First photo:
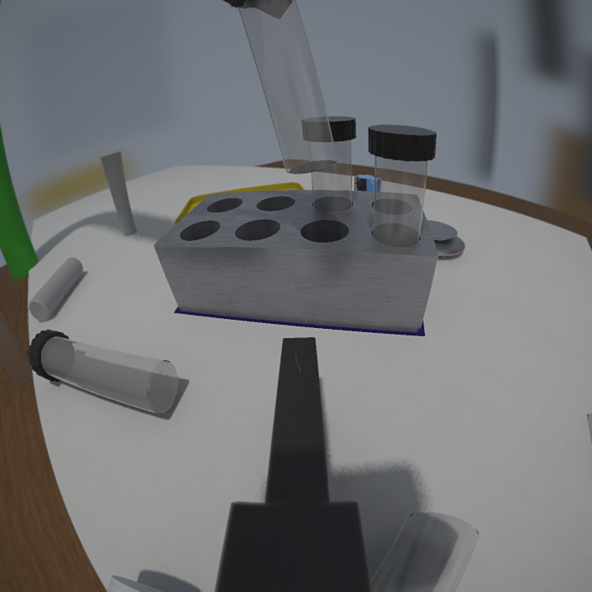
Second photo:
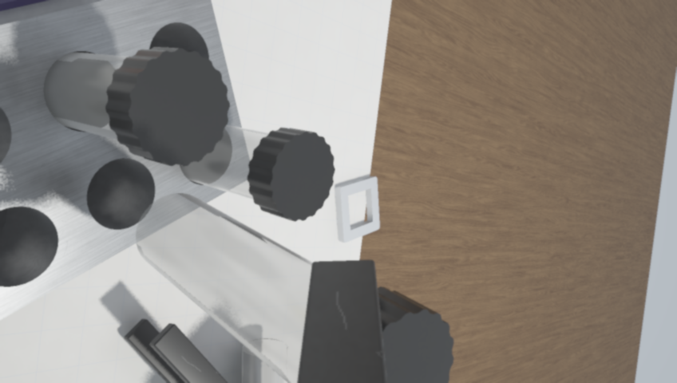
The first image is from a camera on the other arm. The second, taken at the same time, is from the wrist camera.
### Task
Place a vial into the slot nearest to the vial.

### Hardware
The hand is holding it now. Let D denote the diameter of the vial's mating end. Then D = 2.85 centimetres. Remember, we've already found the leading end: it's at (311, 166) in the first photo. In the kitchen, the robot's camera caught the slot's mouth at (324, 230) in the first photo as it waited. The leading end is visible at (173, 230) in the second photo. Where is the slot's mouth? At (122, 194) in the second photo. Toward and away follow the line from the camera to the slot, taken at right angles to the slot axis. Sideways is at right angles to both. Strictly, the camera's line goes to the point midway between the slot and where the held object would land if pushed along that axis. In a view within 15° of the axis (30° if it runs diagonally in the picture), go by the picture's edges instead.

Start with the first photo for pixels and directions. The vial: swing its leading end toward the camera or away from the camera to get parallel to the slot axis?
Away

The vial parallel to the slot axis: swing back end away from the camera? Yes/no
No

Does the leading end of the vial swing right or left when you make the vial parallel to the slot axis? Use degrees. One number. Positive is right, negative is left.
-9

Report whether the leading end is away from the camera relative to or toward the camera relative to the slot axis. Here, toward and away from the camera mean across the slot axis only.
Toward

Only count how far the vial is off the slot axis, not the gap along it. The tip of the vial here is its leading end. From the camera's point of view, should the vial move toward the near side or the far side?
Toward the far side.
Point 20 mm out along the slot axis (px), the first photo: (323, 200)
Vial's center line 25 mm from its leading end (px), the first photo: (300, 122)
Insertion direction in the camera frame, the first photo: [0.09, 0.77, 0.64]
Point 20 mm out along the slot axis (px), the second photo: (149, 204)
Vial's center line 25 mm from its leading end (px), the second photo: (206, 253)
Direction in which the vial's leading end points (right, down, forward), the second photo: [-0.64, -0.25, 0.73]
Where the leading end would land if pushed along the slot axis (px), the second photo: (115, 206)
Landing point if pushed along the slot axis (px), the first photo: (316, 232)

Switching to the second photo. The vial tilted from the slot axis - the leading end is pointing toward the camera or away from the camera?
Away

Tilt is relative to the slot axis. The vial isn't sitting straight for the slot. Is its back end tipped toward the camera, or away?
Toward

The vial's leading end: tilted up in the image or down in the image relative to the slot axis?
Up
